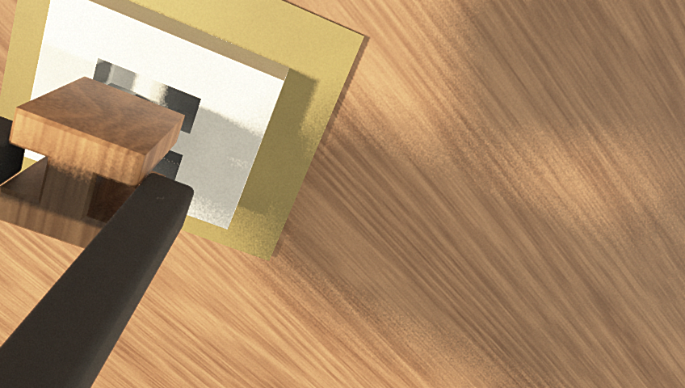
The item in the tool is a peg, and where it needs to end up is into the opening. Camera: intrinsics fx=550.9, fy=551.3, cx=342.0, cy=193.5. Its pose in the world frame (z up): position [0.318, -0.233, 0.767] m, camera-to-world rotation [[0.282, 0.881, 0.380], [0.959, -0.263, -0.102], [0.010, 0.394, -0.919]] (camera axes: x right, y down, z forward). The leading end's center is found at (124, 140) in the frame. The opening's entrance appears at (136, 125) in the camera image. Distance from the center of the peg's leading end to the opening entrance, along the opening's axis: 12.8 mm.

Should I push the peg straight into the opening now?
Yes. It's lined up and straight, so slide it straight in.
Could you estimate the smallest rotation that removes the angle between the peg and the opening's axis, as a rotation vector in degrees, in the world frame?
[0, 0, 0]
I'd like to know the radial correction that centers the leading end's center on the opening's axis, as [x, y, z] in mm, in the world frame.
[-0.5, -0.7, 0.0]
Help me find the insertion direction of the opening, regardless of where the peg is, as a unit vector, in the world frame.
[0.00, 0.00, -1.00]
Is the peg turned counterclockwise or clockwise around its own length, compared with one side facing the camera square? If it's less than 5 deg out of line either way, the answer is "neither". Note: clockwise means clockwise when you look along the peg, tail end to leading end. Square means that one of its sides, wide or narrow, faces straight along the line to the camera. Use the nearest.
Counterclockwise
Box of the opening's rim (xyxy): [77, 59, 198, 186]
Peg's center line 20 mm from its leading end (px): (93, 166)
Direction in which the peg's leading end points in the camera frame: [-0.01, -0.39, 0.92]
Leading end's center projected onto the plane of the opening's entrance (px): (139, 126)
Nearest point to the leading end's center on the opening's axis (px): (120, 139)
